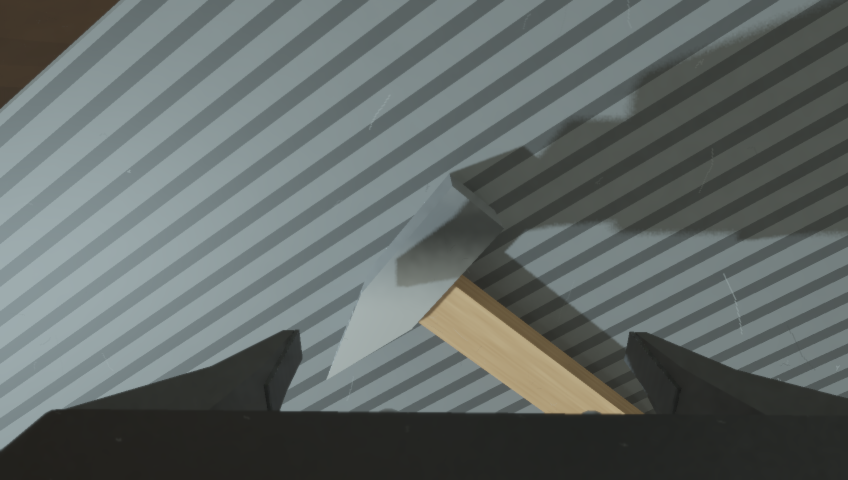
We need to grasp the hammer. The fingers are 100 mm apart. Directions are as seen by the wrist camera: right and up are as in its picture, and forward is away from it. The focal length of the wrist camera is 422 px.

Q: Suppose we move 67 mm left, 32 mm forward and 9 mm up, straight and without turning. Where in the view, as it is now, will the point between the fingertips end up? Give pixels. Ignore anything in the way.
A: [281, 299]

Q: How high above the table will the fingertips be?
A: 18 mm

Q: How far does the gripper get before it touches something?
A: About 64 mm
